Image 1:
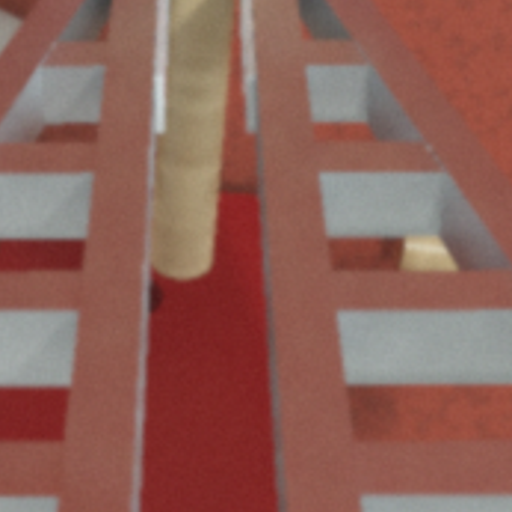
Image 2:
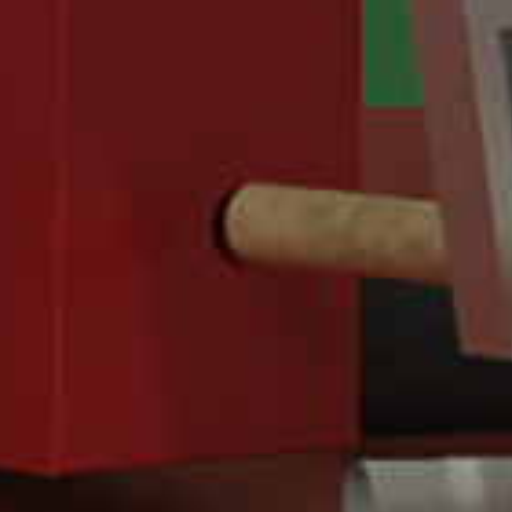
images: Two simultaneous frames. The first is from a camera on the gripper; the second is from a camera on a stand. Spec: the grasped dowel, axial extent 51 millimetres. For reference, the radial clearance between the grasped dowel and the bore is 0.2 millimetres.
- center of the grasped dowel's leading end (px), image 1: (180, 258)
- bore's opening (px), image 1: (131, 294)
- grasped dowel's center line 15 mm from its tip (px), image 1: (191, 117)
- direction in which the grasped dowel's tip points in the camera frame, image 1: [-0.07, 0.89, 0.46]
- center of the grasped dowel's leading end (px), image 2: (253, 221)
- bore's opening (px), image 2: (240, 227)
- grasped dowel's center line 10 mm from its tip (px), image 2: (354, 233)
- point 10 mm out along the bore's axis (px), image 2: (339, 239)
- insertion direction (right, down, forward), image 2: [-0.62, 0.03, 0.78]
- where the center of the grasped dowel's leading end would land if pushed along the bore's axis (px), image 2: (200, 215)
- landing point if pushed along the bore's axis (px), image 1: (176, 305)
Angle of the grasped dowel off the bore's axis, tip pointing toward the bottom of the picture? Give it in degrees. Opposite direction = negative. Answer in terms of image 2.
0
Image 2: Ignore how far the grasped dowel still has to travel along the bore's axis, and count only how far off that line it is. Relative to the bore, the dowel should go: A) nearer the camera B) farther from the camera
B
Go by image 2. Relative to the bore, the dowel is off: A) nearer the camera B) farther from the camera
A
